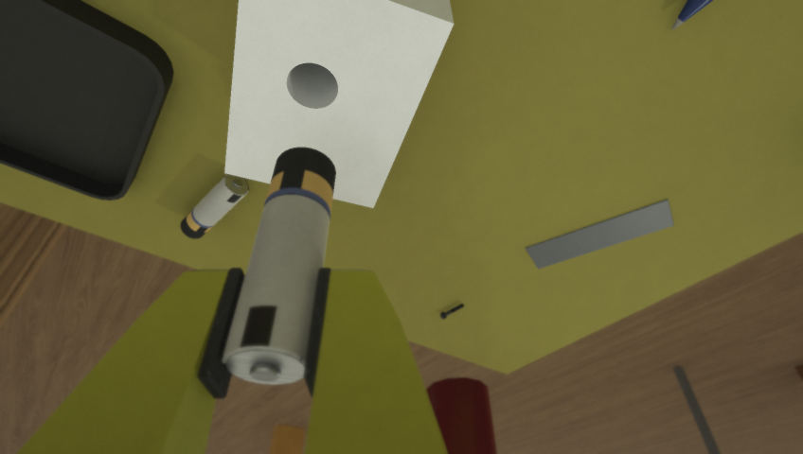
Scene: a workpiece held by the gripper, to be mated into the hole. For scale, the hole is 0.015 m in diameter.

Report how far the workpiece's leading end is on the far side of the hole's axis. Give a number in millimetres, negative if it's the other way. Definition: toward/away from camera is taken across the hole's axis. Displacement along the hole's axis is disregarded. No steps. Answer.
-1.1
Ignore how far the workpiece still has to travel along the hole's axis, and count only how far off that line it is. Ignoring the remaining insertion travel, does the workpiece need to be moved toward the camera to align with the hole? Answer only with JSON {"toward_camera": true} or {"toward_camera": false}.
{"toward_camera": false}
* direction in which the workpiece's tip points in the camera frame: [-0.01, -0.75, 0.67]
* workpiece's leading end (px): (306, 169)
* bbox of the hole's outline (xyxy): [286, 62, 338, 108]
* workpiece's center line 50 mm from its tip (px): (266, 368)
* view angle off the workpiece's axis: 42.3 deg
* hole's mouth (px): (312, 86)
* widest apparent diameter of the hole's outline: 53 px
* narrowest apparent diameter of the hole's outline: 44 px
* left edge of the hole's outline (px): (286, 79)
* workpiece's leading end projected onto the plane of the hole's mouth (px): (322, 86)
